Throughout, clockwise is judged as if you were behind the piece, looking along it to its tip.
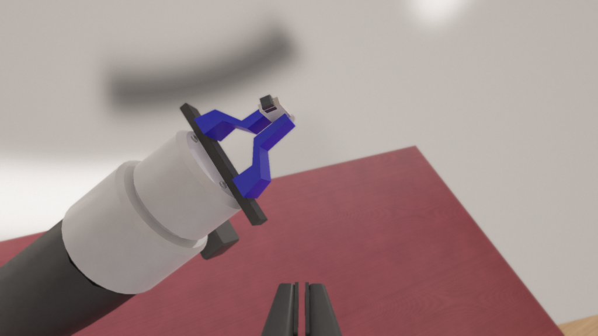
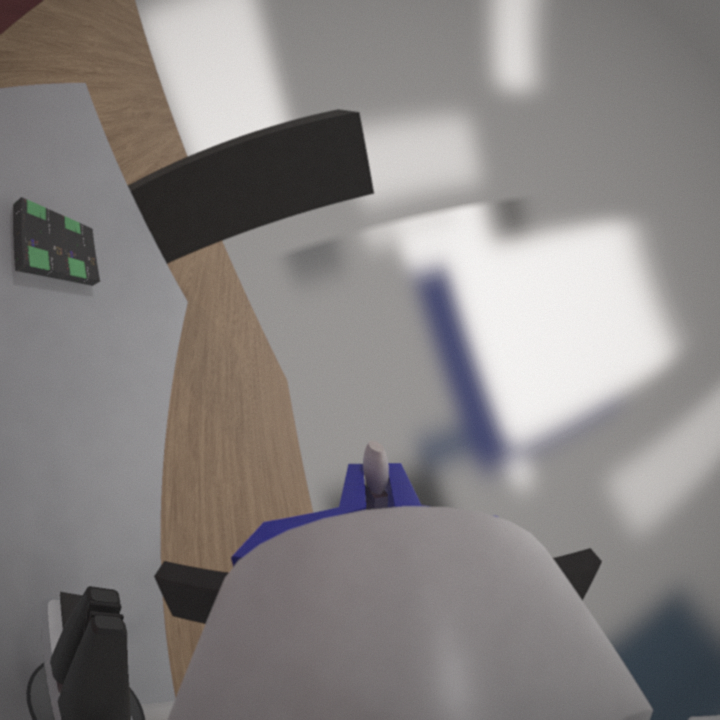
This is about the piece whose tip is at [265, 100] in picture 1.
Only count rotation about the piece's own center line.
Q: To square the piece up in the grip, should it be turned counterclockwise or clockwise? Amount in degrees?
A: clockwise, 18°

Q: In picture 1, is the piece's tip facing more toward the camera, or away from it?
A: toward
